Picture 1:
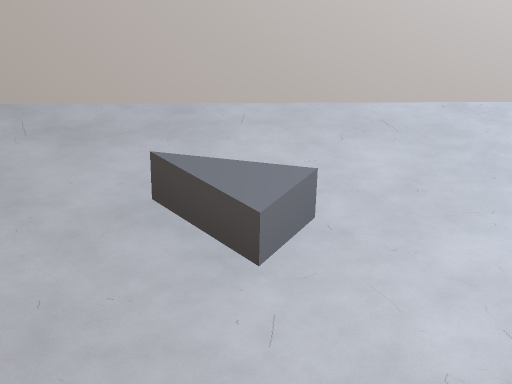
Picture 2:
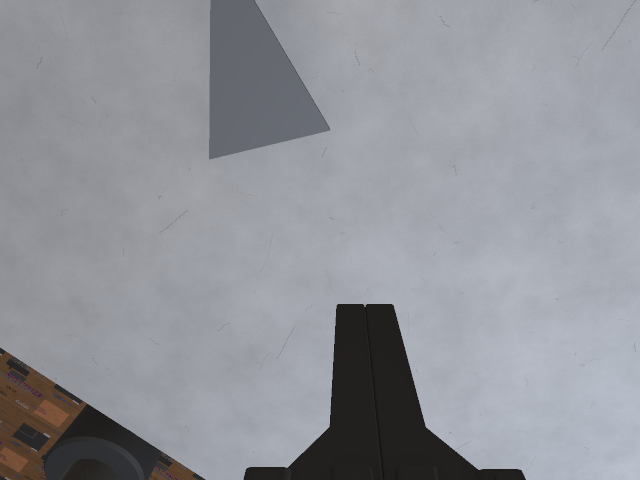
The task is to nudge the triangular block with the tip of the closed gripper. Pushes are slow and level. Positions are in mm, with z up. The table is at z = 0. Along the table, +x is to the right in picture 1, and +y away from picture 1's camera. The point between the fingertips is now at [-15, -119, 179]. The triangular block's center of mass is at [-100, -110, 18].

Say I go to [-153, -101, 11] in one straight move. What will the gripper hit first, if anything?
The triangular block
